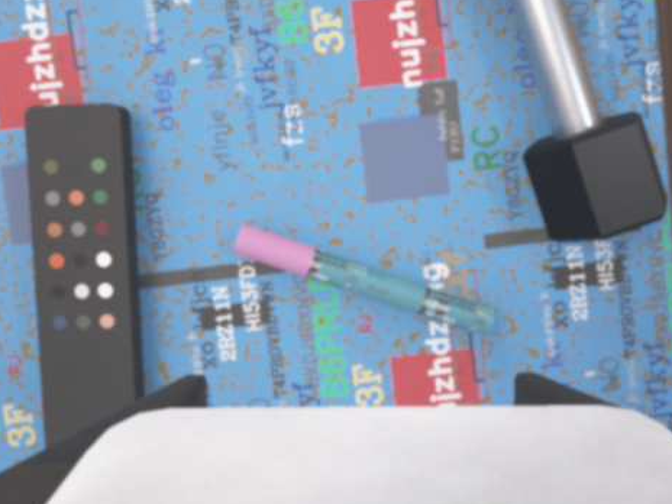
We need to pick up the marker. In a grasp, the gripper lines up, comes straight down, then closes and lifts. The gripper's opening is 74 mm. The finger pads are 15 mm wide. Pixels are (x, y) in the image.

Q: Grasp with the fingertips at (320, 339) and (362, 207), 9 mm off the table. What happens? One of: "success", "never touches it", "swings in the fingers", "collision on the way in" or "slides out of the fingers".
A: success
